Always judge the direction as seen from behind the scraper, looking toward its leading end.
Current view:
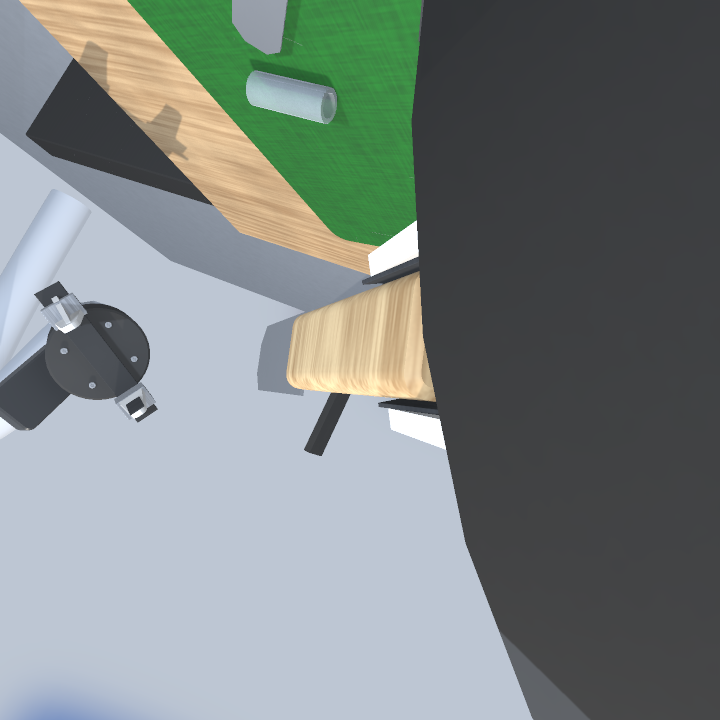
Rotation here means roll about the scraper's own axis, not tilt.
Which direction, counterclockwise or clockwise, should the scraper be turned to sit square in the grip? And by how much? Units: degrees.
16 degrees counterclockwise

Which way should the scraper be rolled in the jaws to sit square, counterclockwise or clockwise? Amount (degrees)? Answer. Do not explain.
16 degrees counterclockwise
